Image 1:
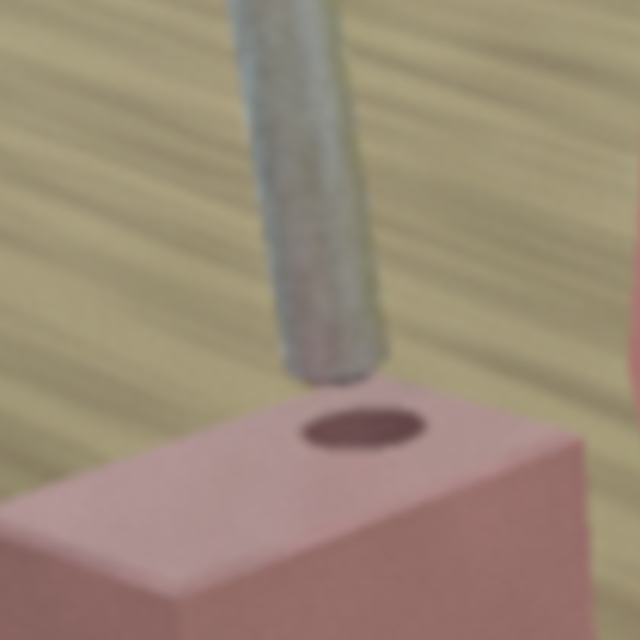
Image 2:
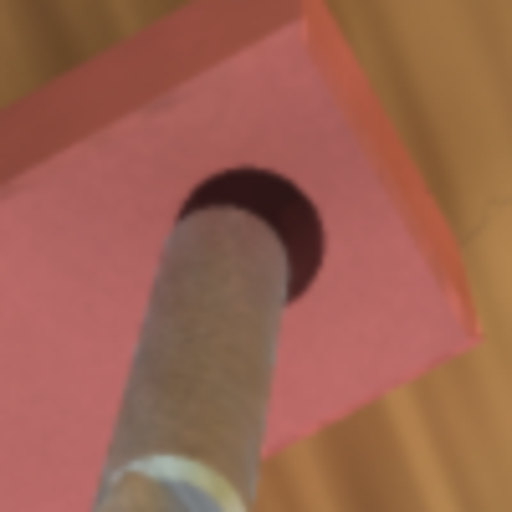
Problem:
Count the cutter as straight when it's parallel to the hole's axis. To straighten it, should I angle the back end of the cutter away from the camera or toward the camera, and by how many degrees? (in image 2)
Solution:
Toward the camera, 3 degrees
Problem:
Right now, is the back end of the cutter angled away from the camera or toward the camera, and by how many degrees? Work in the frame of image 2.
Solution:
Away from the camera, 3 degrees
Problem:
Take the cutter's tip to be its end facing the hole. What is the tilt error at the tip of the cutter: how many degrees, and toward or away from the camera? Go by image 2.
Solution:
3° toward the camera
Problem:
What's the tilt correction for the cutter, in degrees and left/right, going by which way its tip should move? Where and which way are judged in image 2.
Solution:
5° left
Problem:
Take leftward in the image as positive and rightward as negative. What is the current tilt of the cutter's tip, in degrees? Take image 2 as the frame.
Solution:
-5°
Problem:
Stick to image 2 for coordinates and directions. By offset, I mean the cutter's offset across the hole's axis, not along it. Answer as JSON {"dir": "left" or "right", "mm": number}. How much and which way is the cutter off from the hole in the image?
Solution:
{"dir": "left", "mm": 1.6}
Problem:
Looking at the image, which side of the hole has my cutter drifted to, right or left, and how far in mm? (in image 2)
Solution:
Left, 1.6 mm
